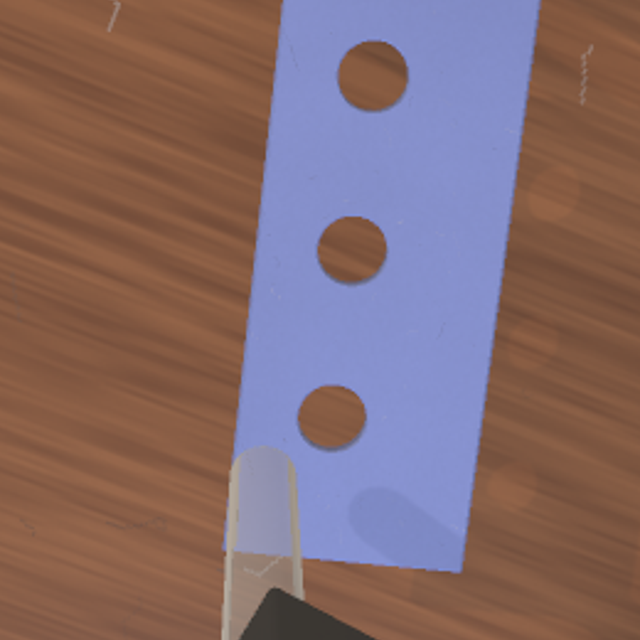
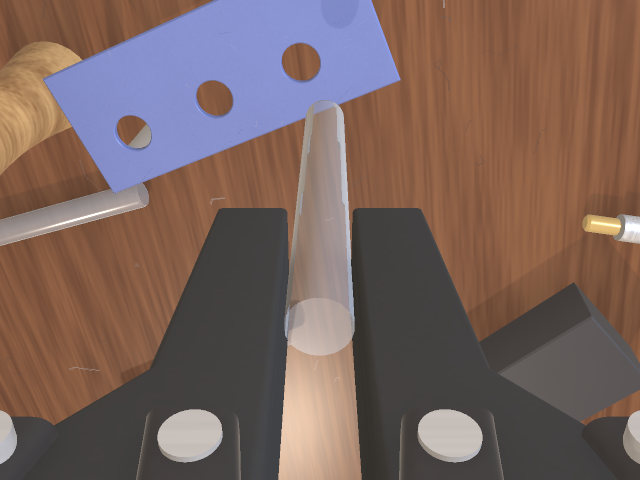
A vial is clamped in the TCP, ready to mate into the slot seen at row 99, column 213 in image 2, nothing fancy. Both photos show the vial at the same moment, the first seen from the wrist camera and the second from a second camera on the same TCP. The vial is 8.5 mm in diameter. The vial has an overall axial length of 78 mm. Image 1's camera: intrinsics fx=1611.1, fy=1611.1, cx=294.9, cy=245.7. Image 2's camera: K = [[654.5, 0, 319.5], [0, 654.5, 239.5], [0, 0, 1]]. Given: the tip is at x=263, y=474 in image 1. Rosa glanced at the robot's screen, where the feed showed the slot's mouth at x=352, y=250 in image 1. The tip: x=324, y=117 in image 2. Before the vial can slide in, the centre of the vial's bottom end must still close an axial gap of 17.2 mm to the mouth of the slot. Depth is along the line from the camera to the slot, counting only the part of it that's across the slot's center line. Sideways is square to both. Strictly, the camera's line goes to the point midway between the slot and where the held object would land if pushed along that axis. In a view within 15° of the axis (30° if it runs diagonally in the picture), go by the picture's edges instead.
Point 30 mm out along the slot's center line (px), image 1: x=370, y=299
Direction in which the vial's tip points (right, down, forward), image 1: [-0.02, -0.22, 0.97]
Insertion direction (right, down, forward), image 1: [-0.03, -0.19, 0.98]
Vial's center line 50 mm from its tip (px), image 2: x=322, y=219
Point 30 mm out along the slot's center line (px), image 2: x=185, y=142
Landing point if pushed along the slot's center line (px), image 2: x=328, y=94
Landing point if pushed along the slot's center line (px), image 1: x=261, y=433

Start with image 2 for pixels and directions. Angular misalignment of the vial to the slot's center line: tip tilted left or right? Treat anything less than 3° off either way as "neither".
neither

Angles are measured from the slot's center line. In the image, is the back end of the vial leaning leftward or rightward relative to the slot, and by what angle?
Rightward, 1.8°

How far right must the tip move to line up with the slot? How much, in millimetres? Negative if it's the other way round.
-25.5

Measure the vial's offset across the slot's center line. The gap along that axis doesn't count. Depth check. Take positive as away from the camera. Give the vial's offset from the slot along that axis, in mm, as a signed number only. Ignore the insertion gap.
-12.8

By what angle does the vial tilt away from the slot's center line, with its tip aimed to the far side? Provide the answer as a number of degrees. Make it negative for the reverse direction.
1.2

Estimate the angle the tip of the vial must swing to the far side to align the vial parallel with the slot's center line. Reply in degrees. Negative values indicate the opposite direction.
-1.2

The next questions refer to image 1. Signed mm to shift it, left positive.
-12.5 mm

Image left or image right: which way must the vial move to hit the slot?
Image right

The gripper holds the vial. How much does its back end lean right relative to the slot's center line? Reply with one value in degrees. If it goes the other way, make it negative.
-0.7
